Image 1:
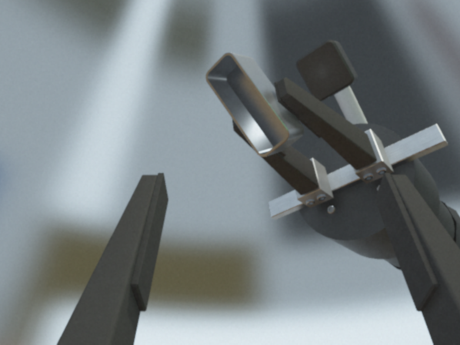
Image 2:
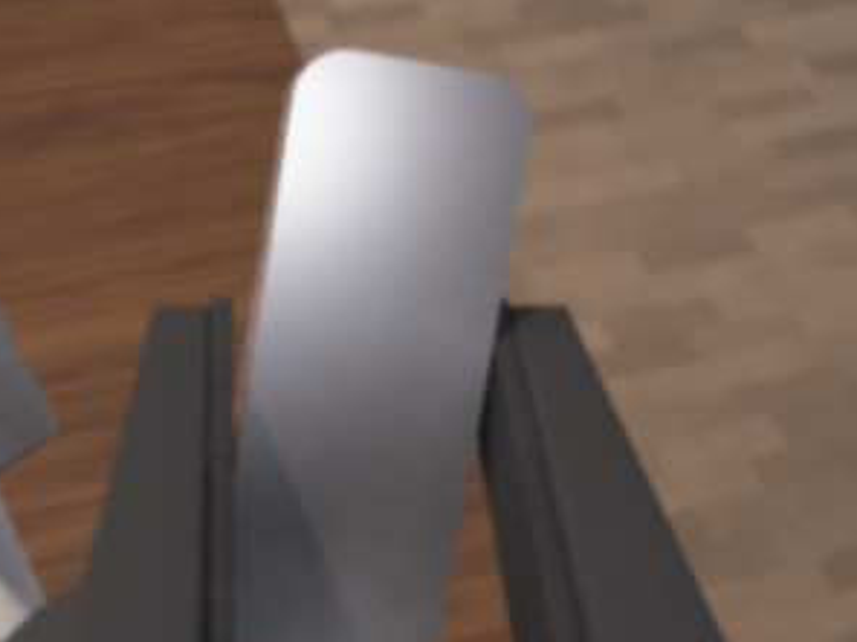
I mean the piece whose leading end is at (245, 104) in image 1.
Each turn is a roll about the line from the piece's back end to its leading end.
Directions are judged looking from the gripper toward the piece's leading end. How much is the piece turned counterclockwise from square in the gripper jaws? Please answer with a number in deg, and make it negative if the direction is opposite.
-9

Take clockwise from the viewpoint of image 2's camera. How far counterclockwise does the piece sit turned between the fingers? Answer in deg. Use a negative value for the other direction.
-9
